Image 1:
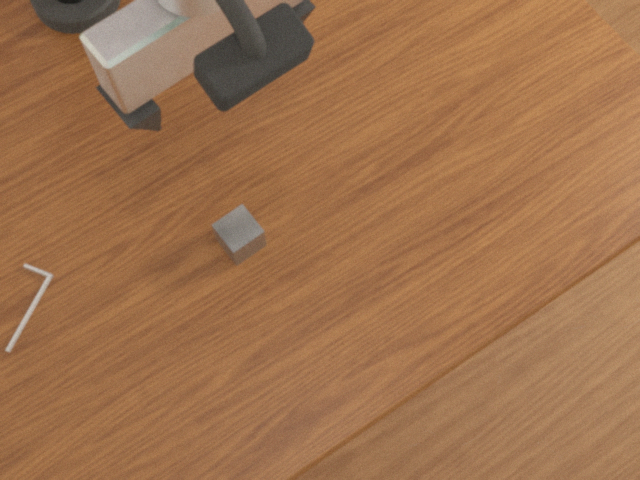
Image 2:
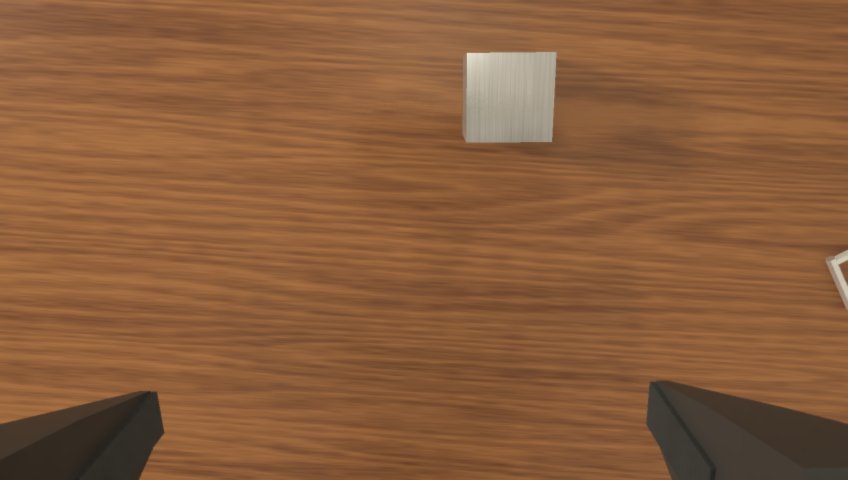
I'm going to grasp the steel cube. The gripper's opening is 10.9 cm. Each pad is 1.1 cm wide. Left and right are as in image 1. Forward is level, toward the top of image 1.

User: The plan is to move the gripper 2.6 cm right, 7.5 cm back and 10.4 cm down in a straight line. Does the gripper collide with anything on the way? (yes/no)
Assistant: no
